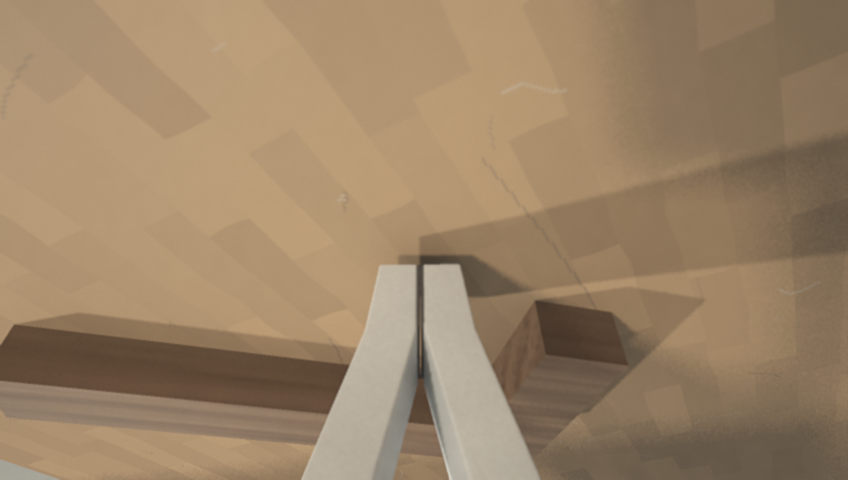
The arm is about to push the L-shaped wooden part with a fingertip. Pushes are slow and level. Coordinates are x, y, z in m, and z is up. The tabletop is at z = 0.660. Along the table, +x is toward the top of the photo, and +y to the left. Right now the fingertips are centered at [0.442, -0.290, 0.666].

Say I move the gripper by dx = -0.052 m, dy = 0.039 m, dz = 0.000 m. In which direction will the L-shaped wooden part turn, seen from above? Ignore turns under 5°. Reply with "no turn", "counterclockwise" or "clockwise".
counterclockwise
